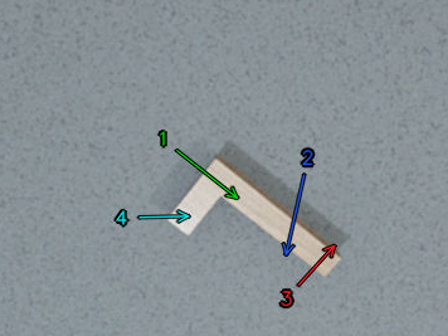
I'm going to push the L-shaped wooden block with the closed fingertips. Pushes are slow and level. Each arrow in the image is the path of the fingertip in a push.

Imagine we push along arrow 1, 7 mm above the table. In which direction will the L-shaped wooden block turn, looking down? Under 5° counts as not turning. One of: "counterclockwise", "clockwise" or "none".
none
